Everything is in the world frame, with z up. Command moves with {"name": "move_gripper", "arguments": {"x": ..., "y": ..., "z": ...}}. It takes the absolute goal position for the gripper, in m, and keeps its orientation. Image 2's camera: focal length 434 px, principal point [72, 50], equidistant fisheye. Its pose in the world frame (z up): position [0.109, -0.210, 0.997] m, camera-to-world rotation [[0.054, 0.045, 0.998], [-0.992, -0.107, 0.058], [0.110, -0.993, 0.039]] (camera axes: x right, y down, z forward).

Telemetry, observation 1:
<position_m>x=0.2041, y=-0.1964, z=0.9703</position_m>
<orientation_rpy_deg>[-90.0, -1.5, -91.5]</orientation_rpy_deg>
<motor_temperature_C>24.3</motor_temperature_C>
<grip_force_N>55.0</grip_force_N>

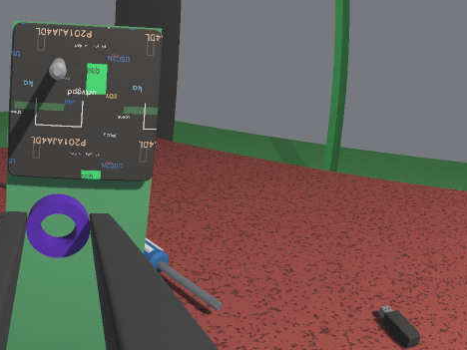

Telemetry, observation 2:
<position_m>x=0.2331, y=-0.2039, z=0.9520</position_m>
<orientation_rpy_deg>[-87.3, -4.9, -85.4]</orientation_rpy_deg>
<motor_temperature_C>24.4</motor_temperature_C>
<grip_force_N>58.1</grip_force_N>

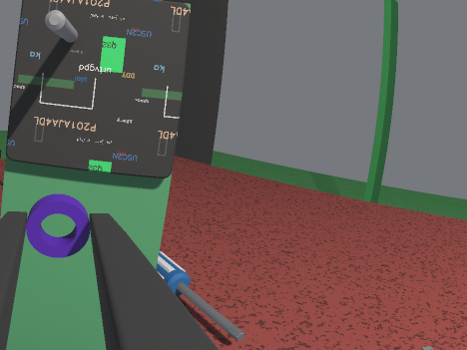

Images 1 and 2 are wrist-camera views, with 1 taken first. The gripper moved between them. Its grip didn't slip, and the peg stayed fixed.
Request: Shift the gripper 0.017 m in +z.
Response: {"name": "move_gripper", "arguments": {"x": 0.2331, "y": -0.2039, "z": 0.9690}}
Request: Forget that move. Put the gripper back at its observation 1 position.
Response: {"name": "move_gripper", "arguments": {"x": 0.2041, "y": -0.1964, "z": 0.9703}}
